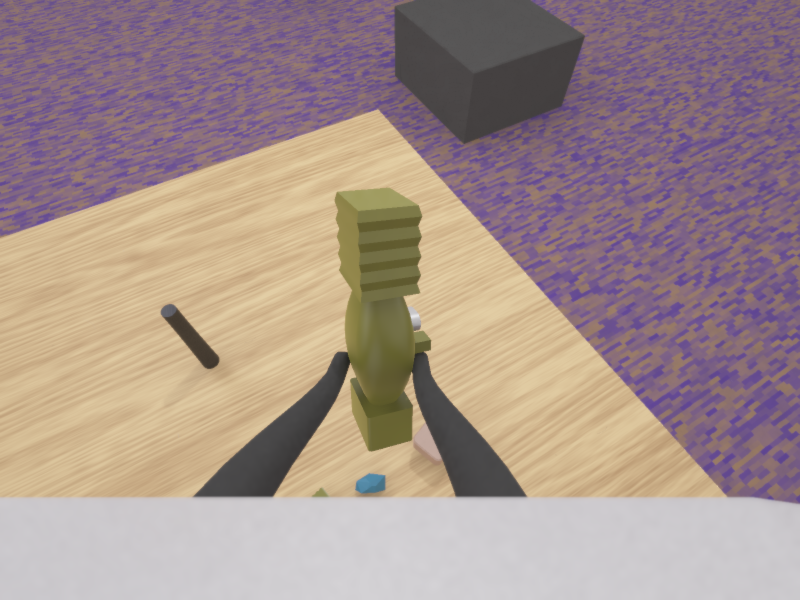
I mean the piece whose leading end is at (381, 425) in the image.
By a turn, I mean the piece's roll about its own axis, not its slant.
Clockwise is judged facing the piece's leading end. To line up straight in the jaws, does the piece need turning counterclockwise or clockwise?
Counterclockwise
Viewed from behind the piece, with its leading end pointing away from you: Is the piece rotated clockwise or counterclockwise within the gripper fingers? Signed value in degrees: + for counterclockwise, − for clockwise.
20.7
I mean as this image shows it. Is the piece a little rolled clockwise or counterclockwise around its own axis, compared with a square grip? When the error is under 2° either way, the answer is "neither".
Counterclockwise
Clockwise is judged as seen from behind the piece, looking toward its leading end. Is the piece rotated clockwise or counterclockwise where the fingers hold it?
Counterclockwise
